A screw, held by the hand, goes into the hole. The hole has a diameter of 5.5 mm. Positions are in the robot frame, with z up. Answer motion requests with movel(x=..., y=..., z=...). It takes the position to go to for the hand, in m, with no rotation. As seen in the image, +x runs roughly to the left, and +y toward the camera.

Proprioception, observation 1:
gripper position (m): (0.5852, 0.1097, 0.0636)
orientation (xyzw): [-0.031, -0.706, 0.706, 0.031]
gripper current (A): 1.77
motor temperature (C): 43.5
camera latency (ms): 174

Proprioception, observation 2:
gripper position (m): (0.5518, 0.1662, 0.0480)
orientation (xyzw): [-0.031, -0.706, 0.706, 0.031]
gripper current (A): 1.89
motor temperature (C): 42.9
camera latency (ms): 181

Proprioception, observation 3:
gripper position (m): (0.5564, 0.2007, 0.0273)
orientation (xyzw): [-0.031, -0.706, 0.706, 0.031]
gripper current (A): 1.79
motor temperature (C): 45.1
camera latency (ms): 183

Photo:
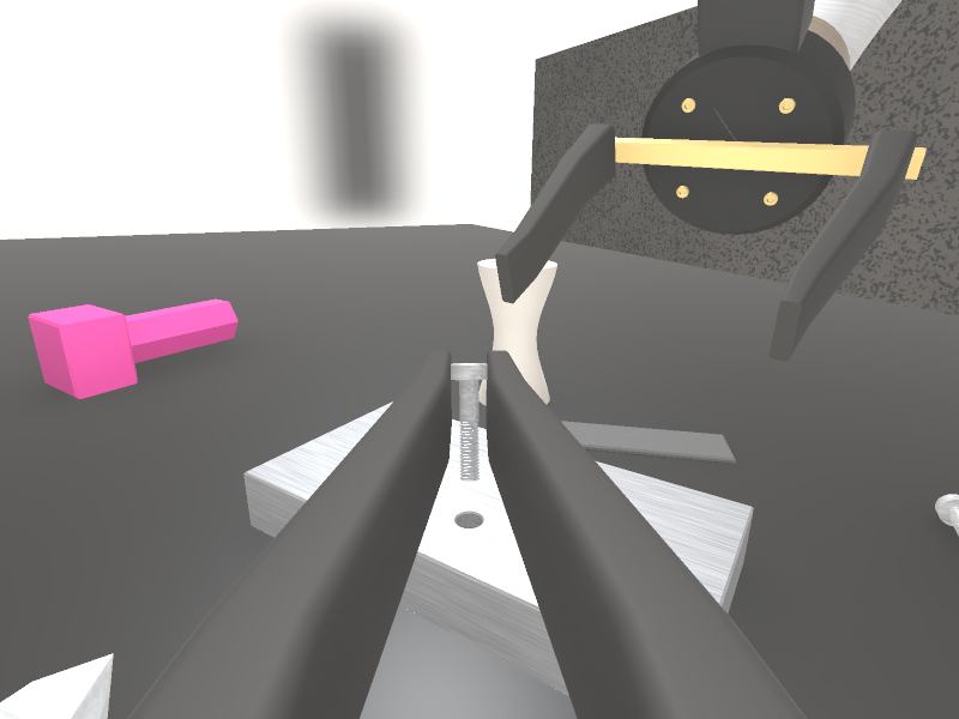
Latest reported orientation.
[-0.031, -0.706, 0.706, 0.031]

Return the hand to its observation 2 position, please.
movel(x=0.5518, y=0.1662, z=0.0480)

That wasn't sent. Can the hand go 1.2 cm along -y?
movel(x=0.5564, y=0.1887, z=0.0273)
